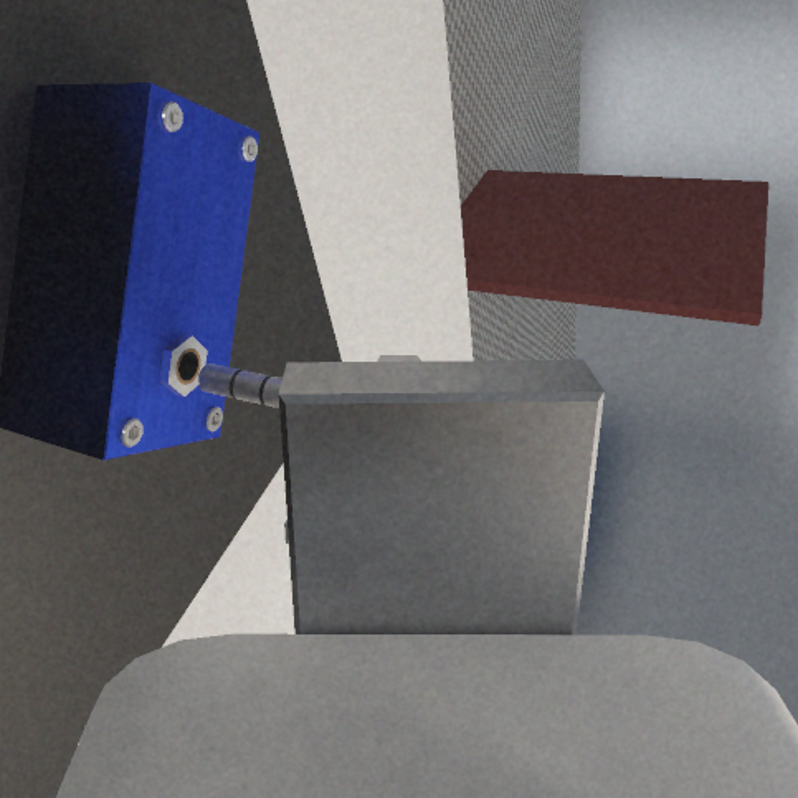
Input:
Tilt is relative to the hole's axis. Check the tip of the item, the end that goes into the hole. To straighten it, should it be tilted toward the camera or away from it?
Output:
Away from it
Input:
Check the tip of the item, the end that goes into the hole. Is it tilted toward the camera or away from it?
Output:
Toward the camera
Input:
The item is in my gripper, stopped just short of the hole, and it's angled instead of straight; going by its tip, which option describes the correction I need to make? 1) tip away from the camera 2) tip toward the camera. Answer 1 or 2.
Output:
1
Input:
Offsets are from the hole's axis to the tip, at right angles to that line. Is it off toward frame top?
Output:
No
